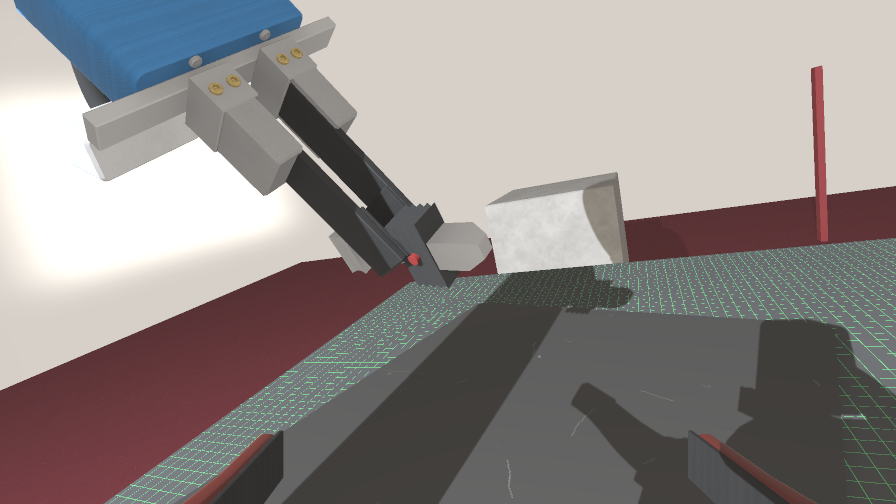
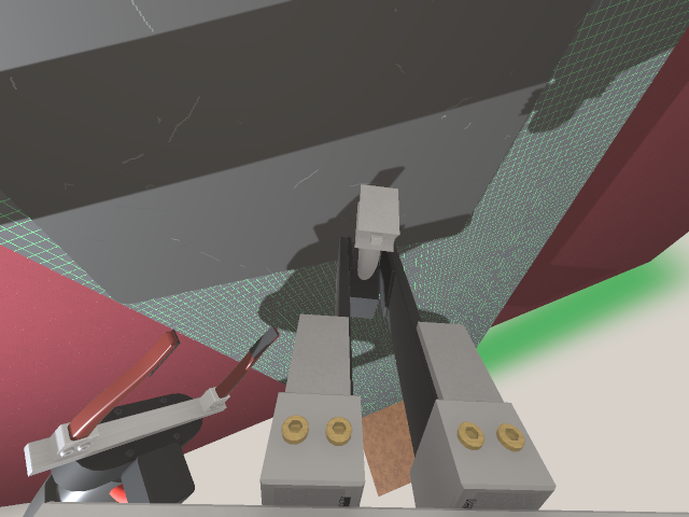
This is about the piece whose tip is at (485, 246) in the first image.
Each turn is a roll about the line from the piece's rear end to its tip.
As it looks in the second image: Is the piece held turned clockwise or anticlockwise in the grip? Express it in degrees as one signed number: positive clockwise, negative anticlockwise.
2
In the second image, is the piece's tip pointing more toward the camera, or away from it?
Away
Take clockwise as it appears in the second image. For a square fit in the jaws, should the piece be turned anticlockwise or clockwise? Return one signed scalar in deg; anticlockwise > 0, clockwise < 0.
2
